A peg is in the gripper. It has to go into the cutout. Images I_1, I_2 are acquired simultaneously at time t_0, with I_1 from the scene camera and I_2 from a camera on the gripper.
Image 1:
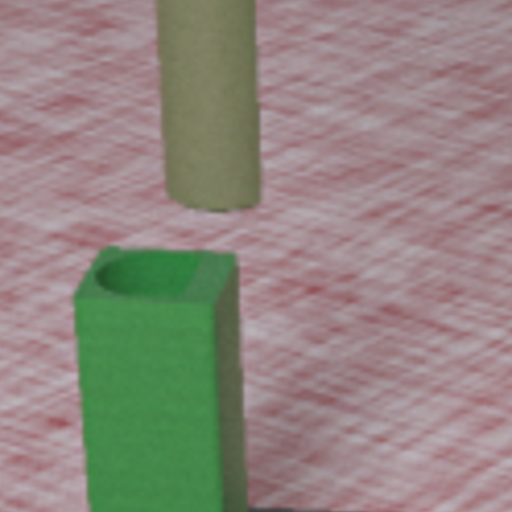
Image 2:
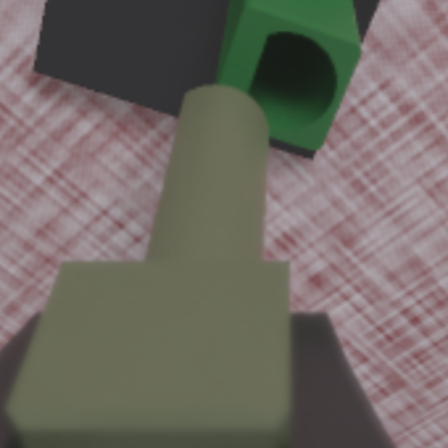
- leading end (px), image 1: [222, 194]
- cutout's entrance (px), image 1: [156, 274]
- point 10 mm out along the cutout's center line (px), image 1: [152, 196]
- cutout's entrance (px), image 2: [284, 83]
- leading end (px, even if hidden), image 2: [217, 131]
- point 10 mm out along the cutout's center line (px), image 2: [284, 113]
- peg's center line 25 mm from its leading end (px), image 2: [202, 231]
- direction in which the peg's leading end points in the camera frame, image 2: [0.00, -0.59, 0.81]
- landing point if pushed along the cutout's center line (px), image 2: [221, 104]
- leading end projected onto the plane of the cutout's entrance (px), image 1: [225, 259]
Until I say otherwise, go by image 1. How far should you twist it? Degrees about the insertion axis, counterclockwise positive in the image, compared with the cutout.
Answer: -20
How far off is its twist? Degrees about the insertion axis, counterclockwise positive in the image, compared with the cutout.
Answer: +20
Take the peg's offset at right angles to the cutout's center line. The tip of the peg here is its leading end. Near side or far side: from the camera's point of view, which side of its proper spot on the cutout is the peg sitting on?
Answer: Far side
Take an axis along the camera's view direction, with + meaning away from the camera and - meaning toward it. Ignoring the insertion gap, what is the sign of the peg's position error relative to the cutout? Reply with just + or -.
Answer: +
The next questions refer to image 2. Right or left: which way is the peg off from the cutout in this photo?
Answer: It's off to the left.
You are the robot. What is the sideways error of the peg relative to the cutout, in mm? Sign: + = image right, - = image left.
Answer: -8.7 mm
